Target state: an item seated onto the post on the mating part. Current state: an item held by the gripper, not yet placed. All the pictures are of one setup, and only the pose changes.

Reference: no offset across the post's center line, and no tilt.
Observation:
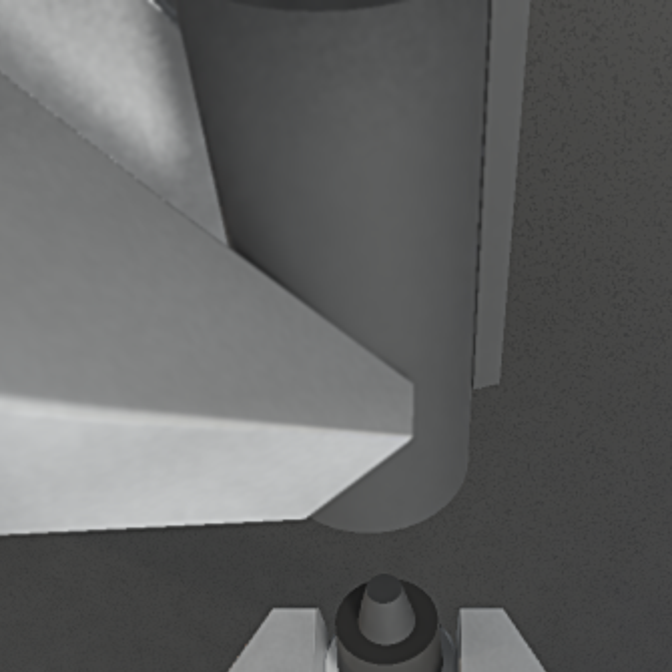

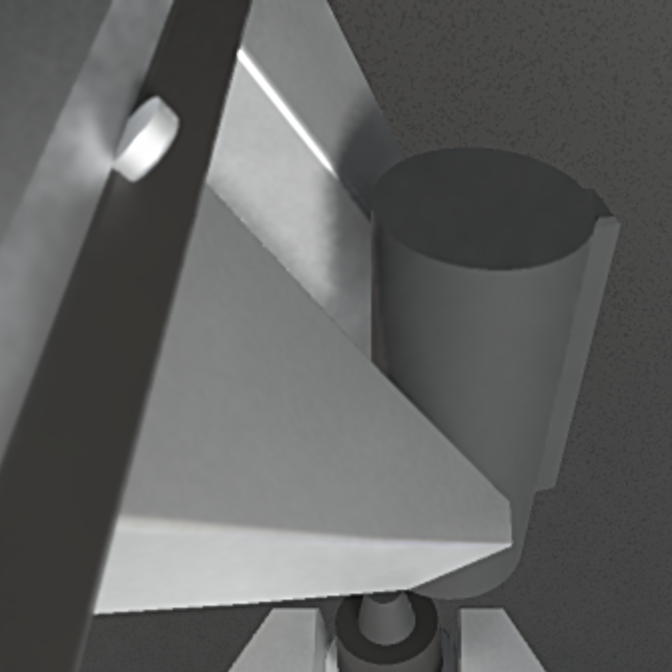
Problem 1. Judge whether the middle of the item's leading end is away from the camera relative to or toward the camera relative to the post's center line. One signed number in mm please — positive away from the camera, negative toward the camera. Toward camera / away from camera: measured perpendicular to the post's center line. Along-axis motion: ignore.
7
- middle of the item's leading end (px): [446, 539]
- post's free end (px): [384, 588]
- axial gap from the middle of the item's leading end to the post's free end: 1 mm

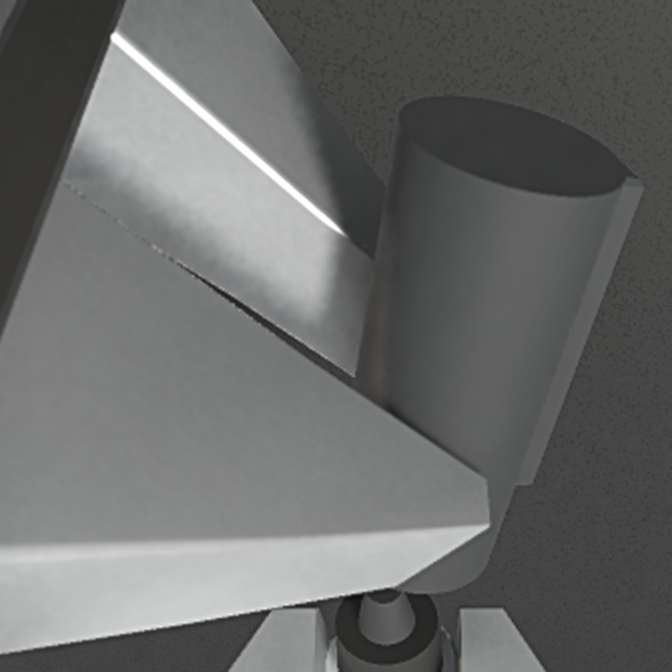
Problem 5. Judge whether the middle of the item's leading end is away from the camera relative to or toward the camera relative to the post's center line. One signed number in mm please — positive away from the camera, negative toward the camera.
3
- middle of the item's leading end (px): [410, 535]
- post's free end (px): [384, 588]
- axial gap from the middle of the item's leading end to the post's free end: 7 mm

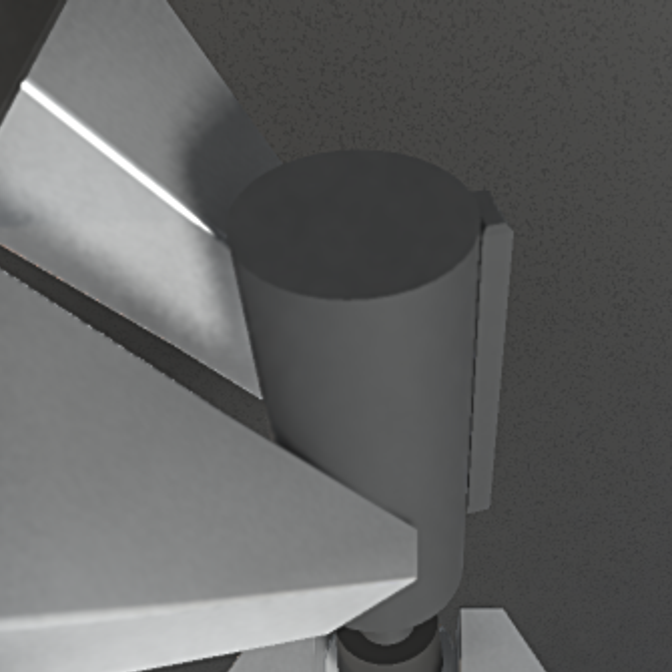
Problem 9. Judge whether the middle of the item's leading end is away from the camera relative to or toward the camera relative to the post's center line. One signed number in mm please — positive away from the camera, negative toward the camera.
0
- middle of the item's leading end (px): [381, 564]
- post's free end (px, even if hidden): [384, 588]
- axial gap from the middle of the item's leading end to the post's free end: 5 mm
